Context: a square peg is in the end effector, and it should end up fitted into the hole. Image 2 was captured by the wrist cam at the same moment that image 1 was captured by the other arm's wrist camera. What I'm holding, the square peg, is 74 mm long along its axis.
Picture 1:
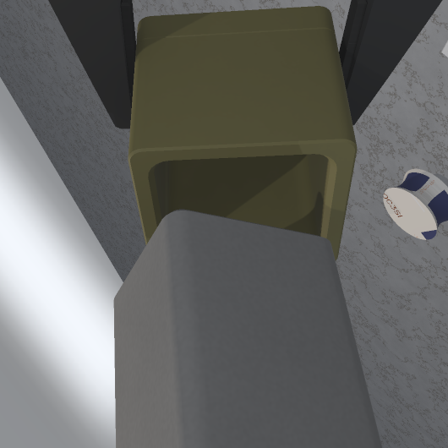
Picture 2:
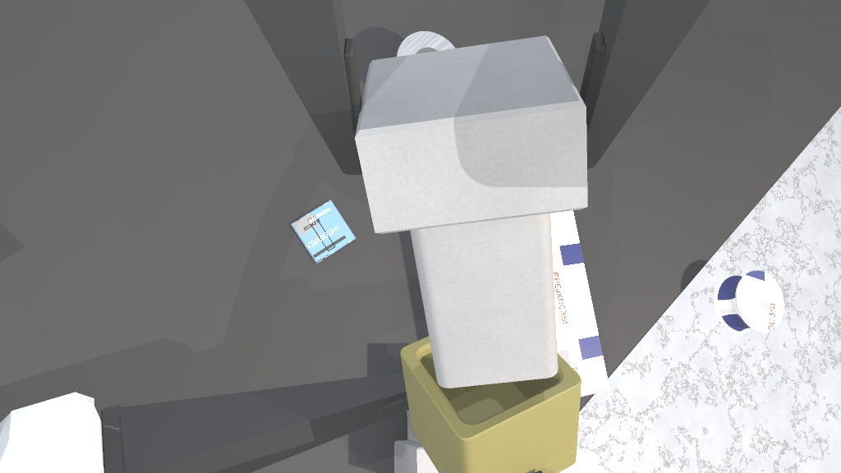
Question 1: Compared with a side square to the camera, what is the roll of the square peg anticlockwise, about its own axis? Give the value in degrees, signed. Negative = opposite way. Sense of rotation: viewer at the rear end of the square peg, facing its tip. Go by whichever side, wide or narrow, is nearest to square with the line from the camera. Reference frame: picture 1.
-28.4
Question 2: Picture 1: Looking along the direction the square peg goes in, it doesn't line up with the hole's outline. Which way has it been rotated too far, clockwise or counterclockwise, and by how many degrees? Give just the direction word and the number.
clockwise 26.7
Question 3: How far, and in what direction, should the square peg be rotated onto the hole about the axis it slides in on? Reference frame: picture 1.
26.7 degrees counterclockwise
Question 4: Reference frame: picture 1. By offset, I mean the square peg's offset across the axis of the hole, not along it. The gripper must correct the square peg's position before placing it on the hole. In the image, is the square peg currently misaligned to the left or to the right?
To the left
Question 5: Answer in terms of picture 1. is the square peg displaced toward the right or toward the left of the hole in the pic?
toward the left
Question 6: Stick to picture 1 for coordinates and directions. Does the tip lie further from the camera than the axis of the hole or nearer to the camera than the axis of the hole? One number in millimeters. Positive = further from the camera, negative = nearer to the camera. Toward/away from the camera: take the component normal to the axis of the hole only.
-0.7
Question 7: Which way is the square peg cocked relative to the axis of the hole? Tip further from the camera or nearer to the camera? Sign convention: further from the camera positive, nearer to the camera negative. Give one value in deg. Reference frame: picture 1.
0.8
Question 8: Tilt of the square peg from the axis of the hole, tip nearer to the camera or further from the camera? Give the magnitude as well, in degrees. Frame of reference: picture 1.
Further, 0.8 degrees
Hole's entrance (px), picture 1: (242,214)
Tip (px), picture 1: (217,268)
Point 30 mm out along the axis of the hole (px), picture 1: (250,364)
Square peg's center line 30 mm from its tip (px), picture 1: (238,436)
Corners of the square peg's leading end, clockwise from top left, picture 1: (173,207), (327,237), (252,317), (117,297)
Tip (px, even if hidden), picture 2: (493,345)
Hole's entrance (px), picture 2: (487,364)
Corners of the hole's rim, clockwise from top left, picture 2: (414,352), (503,312), (565,377), (467,425)
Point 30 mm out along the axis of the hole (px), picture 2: (483,283)
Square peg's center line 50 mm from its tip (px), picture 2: (474,180)
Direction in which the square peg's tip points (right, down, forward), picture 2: [0.14, 0.83, 0.53]
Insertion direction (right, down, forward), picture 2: [0.09, 0.80, 0.59]
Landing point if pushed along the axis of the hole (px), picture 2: (494,376)
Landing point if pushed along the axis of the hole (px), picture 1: (216,213)
